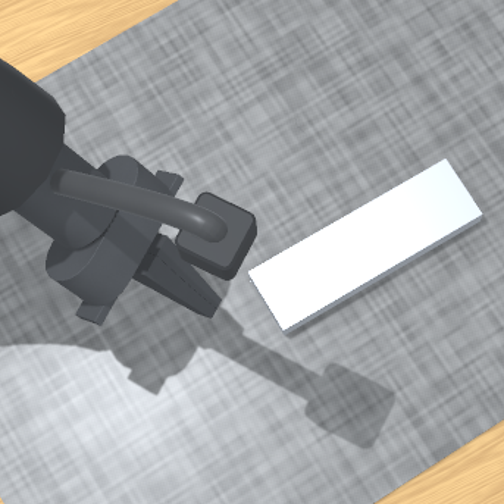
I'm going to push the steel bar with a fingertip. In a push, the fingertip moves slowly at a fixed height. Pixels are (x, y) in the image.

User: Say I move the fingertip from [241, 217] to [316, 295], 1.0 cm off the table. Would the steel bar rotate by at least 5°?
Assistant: Yes.
